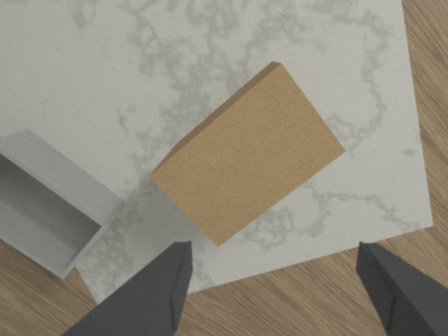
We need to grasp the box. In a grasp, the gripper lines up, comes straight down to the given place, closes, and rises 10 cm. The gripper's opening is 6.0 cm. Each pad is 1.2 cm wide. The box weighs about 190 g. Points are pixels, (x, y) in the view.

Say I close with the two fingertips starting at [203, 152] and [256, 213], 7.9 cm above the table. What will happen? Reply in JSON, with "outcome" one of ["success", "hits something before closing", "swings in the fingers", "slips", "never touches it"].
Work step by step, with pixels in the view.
Way in: a finger hits the box at [193, 165].
Answer: {"outcome": "hits something before closing"}
